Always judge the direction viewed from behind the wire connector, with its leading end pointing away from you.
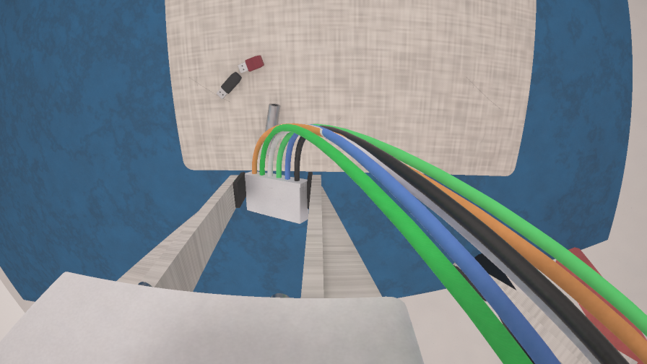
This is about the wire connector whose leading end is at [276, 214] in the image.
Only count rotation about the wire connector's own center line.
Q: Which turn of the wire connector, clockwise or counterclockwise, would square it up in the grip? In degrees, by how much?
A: 30° counterclockwise
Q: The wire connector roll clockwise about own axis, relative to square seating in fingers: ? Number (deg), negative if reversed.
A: +30
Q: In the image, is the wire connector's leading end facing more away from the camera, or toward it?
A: away
